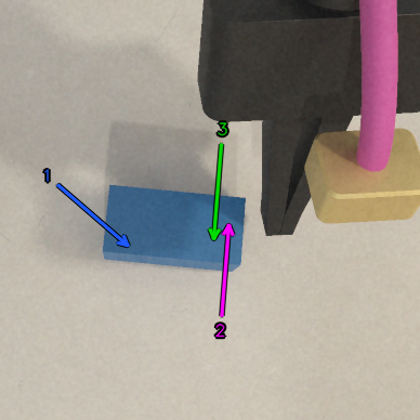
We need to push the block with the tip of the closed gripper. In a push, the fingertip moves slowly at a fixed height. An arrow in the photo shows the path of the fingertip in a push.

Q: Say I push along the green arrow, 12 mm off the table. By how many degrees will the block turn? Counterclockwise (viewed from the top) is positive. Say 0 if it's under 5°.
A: -33
